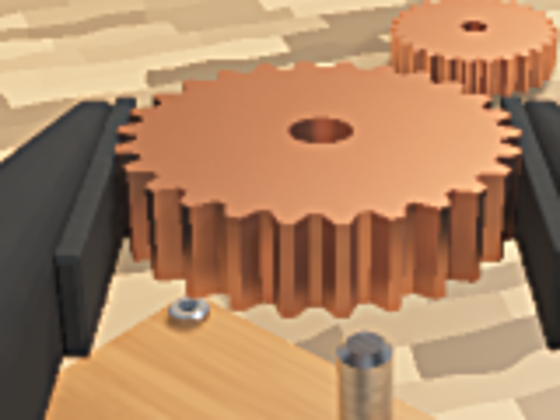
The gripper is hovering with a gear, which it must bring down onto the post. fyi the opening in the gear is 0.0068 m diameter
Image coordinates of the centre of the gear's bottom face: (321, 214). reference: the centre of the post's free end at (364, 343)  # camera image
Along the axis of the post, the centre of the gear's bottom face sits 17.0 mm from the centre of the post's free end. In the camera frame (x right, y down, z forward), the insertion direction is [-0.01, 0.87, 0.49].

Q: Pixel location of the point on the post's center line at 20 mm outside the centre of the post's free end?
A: (362, 190)
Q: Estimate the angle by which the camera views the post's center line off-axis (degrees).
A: 52 degrees
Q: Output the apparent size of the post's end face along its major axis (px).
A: 39 px
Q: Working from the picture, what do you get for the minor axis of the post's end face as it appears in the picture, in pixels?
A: 24 px
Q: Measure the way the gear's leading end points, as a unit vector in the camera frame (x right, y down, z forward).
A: [-0.03, 0.91, 0.42]
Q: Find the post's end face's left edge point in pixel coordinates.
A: (345, 343)
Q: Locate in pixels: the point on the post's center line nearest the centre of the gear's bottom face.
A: (362, 214)
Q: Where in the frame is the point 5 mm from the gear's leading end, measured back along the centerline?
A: (320, 172)
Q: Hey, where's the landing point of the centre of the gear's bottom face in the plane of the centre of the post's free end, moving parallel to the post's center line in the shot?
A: (325, 343)
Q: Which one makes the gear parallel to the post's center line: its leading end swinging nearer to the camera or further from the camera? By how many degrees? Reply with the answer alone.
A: Further, 4 degrees
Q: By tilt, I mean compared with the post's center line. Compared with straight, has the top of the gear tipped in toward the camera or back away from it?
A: It has tipped 4 degrees back away from the camera.
